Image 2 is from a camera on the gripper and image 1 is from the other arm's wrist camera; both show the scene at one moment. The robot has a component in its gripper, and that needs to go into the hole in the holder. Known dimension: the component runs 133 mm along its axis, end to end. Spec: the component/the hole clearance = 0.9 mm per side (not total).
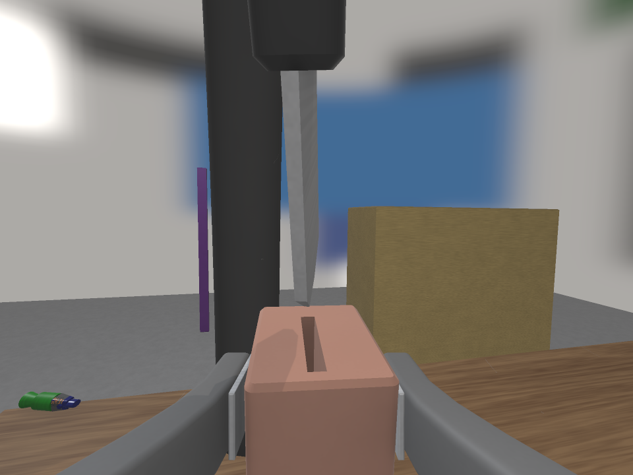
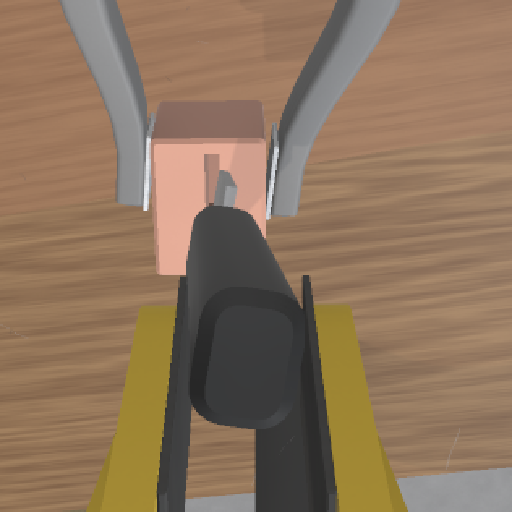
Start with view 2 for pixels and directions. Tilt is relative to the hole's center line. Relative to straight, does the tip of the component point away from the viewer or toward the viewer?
away
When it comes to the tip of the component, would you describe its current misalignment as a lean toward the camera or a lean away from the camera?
Away
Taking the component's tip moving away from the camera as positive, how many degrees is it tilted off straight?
20°
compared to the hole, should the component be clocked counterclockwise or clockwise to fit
counterclockwise
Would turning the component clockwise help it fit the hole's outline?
No.
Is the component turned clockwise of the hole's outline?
Yes.
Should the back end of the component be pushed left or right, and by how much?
Left, 2°
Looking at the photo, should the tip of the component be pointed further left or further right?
It should be pointed further right.
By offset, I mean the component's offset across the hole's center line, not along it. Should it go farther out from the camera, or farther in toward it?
Farther out from the camera, 1.9 mm.
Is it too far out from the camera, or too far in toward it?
Too far in toward the camera, 1.9 mm.
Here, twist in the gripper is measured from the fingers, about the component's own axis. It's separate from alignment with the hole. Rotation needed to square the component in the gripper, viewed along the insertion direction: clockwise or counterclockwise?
Counterclockwise
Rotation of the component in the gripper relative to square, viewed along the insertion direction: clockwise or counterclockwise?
Clockwise
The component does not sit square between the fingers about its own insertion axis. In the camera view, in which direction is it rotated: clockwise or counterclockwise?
Clockwise
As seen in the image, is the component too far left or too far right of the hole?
Too far right
